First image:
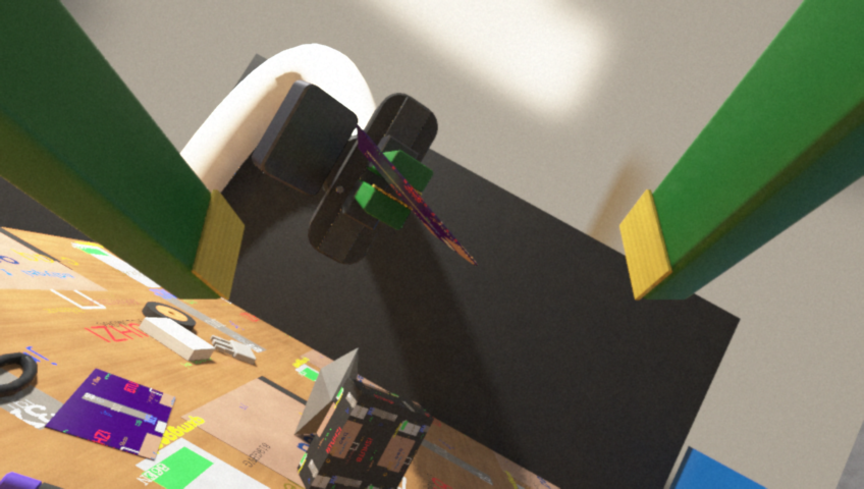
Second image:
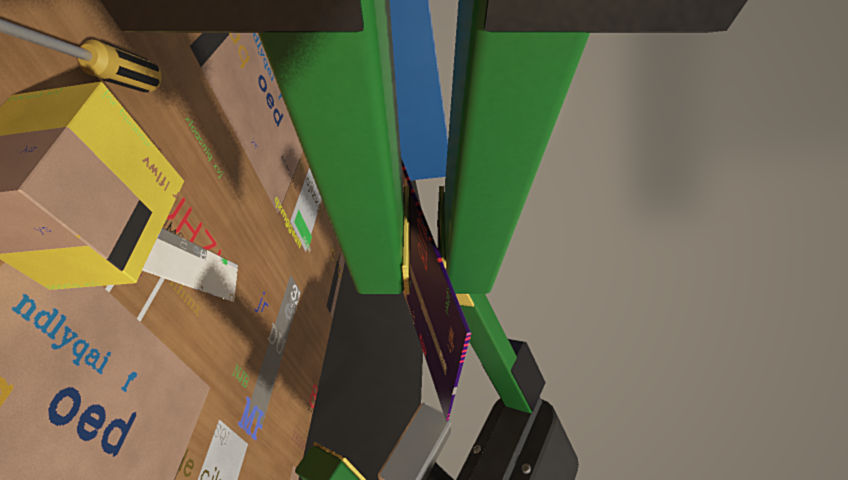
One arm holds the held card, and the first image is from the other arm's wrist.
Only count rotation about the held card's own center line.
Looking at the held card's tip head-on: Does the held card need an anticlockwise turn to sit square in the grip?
Yes
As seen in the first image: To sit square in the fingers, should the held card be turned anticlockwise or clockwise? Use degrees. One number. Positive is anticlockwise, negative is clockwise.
18
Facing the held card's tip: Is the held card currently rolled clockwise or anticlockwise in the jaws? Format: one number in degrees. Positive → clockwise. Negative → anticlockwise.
18
